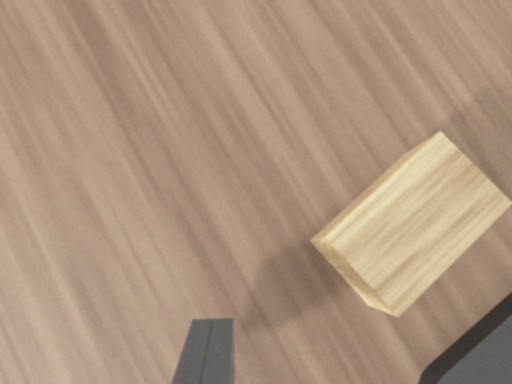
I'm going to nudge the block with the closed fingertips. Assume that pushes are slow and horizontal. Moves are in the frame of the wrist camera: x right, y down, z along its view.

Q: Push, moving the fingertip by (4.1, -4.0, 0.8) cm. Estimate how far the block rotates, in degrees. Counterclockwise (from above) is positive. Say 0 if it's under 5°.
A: -29
